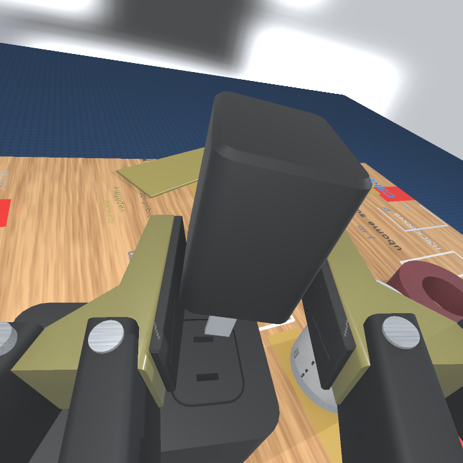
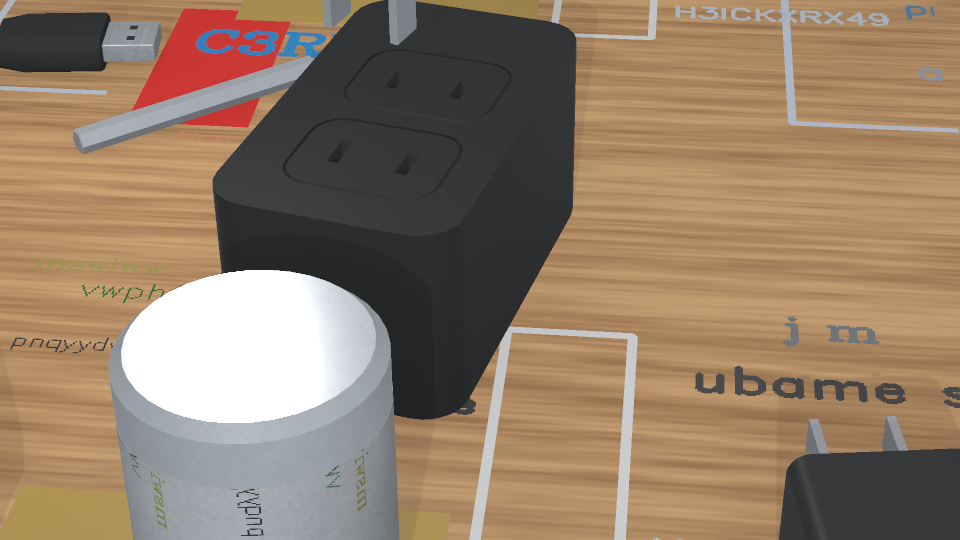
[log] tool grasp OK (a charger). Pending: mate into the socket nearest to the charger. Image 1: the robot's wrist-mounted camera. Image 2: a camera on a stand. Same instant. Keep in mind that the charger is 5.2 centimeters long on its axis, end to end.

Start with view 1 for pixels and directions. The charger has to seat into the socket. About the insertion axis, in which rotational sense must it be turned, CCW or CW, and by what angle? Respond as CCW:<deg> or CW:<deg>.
CCW:8.5
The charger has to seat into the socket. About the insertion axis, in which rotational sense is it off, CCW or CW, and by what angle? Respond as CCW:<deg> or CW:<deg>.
CW:8.5
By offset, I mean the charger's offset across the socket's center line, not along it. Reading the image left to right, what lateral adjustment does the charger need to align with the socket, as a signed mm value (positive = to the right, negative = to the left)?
+1 mm
